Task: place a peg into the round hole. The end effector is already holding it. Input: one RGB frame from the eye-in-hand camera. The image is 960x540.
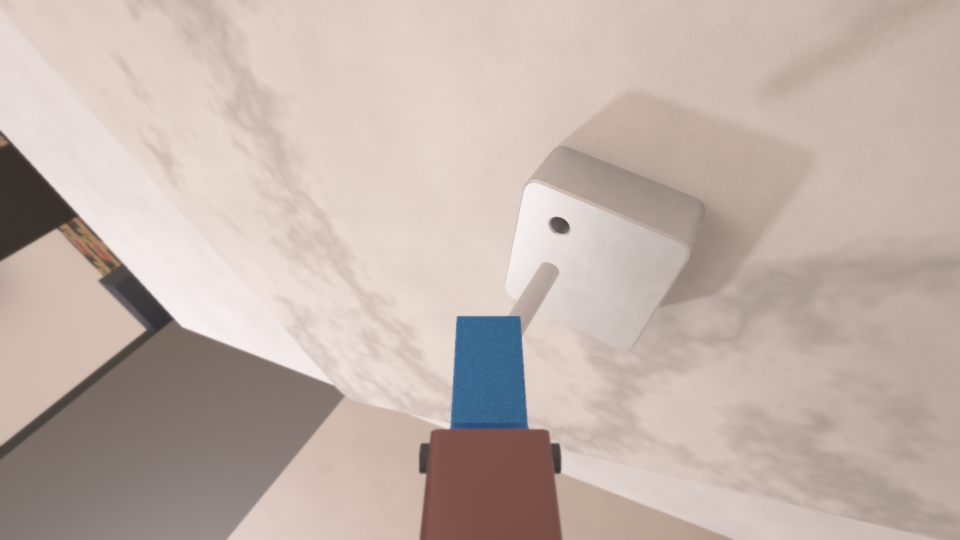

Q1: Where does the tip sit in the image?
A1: [549, 270]
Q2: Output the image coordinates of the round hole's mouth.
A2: [559, 226]
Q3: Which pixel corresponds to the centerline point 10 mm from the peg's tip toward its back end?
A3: [534, 294]
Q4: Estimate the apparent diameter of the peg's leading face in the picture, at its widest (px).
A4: 21
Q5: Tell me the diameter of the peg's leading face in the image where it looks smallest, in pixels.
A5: 14
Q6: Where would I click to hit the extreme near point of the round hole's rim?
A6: [563, 220]
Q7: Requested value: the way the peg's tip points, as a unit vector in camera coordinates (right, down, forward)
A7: [0.48, -0.65, 0.58]
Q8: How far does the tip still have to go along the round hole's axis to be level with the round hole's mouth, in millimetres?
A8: 18.0 mm
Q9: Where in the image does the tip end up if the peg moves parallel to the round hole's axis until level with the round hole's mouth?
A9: [573, 232]
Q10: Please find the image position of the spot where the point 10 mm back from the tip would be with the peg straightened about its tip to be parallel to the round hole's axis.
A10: [534, 294]
